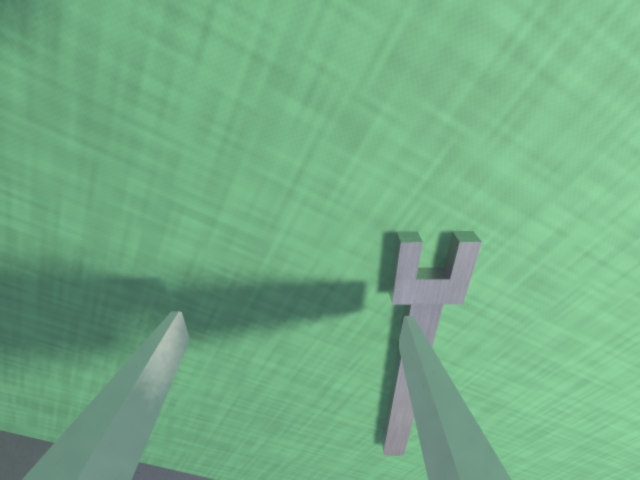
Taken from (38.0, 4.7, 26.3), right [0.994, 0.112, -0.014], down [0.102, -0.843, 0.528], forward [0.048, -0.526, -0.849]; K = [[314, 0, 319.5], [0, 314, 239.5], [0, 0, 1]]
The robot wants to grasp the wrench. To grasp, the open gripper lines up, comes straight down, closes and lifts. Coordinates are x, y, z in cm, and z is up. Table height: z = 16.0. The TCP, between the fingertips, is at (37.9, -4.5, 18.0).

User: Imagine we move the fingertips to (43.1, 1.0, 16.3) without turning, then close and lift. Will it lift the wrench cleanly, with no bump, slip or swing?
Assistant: No.
